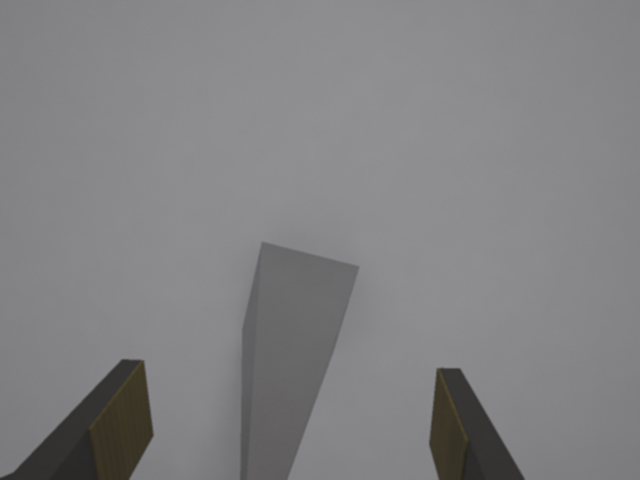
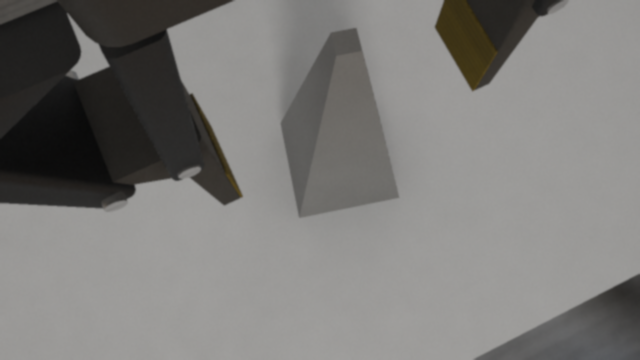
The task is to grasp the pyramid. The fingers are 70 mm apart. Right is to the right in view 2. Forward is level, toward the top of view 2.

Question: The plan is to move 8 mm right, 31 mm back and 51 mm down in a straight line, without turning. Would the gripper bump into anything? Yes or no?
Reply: No
